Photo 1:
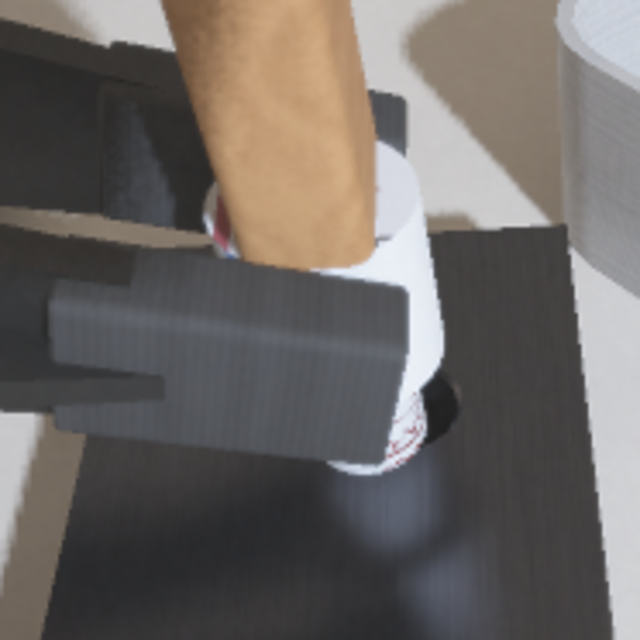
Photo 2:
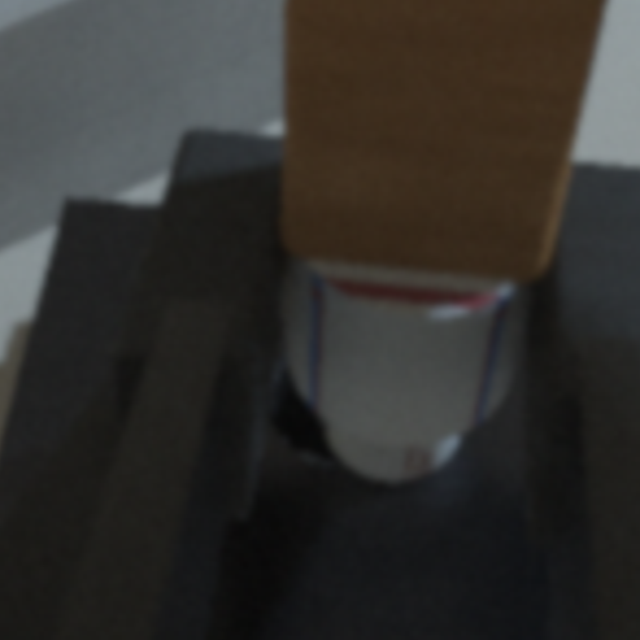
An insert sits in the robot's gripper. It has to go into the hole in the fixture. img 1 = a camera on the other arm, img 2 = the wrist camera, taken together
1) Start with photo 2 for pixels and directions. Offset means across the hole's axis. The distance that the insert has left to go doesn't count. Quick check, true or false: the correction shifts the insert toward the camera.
False
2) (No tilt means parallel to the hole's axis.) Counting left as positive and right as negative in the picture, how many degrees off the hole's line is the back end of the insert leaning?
-3°
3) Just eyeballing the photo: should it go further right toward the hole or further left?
It should go further left.
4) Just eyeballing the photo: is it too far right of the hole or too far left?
It's too far right.
